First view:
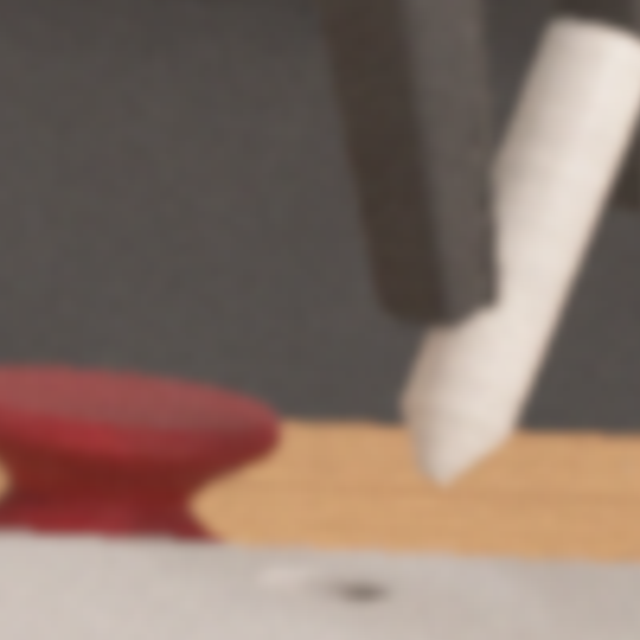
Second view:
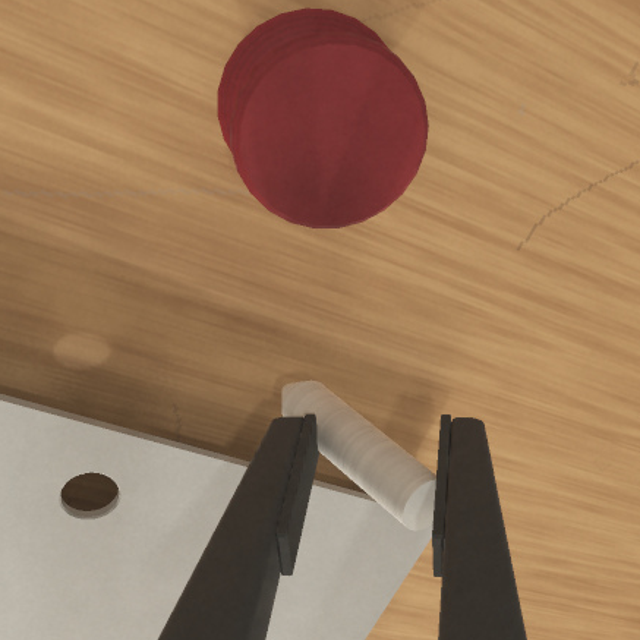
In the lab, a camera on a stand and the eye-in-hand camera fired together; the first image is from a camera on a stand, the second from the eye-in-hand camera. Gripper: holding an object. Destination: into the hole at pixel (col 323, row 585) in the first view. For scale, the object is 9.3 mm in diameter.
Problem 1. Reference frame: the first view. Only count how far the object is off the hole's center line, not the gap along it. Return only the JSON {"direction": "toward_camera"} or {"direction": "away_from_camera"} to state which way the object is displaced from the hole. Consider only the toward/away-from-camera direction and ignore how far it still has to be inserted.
{"direction": "away_from_camera"}
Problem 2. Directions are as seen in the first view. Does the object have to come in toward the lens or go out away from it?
in
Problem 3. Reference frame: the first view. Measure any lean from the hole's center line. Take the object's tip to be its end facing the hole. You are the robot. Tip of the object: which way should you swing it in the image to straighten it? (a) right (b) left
a
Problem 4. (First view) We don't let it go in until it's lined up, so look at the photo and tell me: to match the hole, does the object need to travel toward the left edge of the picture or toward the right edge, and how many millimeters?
Toward the left edge, 7.3 mm
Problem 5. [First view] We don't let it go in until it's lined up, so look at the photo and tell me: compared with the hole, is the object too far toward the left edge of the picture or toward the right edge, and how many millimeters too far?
Toward the right edge, 7.3 mm
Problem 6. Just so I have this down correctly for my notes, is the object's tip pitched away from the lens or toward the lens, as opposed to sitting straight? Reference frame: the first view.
Toward
